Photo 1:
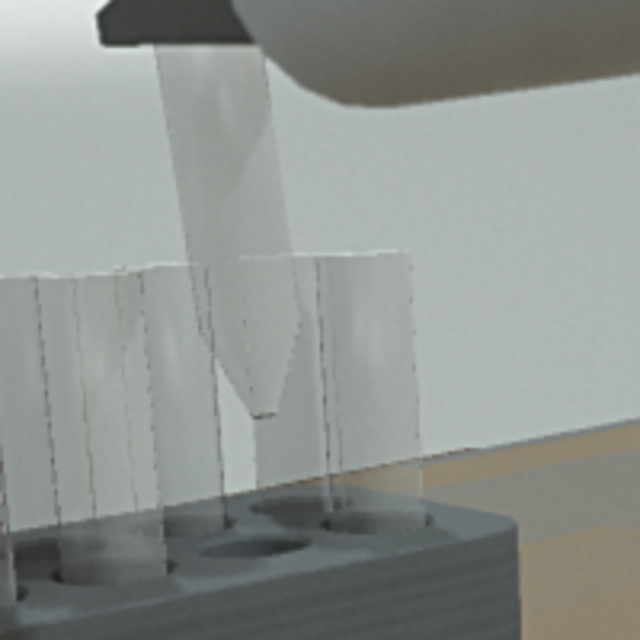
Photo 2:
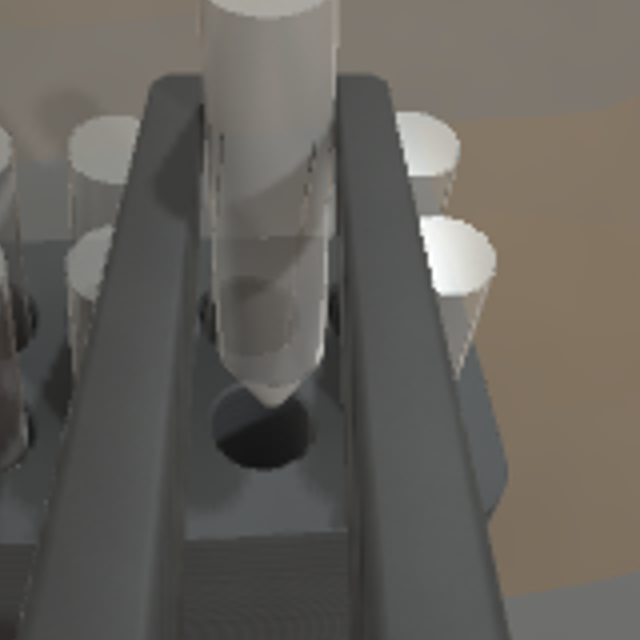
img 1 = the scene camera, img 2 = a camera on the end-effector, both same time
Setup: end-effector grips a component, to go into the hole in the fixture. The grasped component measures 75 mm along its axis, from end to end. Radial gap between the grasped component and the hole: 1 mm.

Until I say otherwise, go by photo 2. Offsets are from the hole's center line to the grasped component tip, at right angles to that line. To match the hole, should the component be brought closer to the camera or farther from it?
Farther
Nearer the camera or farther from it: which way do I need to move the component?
Farther from it.
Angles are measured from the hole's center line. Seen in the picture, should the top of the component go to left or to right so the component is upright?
right
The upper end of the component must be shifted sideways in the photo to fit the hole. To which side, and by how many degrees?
Right, 5°
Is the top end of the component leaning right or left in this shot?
Left.
